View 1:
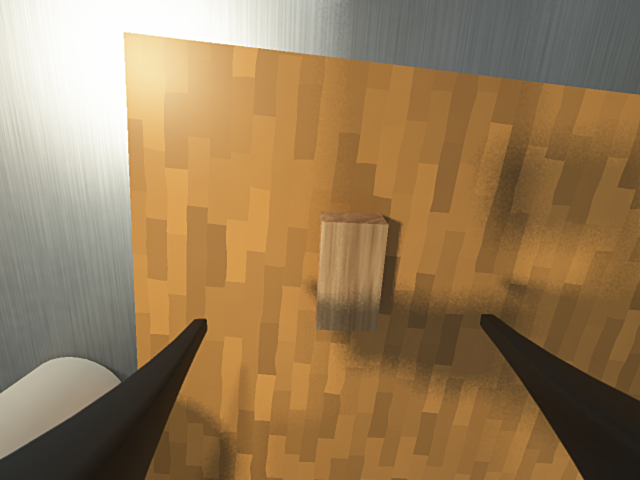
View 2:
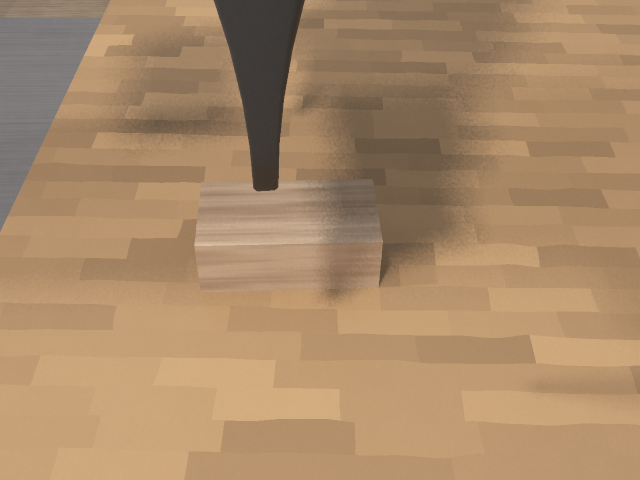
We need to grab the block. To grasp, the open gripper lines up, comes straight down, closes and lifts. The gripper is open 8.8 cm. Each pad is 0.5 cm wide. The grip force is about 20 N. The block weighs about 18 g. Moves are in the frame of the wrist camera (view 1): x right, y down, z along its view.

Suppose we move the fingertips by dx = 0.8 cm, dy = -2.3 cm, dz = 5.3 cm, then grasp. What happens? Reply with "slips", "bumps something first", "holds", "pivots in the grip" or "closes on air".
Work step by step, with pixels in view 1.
Open fingertips: [258, 247] and [449, 245]
Their height above the table: 1.3 cm
Way in: clear.
The fingers overlap it by 0.6 cm from their tips.
Width at the pads: 2.8 cm
Once gripped, the pads press on it about 5° from head-on.
Weight: about 18 g
Center of mass: [348, 271], 1.4 cm horizontally from the middle of where it's gripped
The pads can hold that.
Answer: holds

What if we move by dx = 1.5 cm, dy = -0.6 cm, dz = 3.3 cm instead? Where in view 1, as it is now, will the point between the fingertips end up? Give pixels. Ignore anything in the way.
[376, 289]

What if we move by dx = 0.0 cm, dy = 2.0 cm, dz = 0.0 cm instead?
[344, 382]

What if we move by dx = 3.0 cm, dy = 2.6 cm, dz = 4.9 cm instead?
[403, 356]
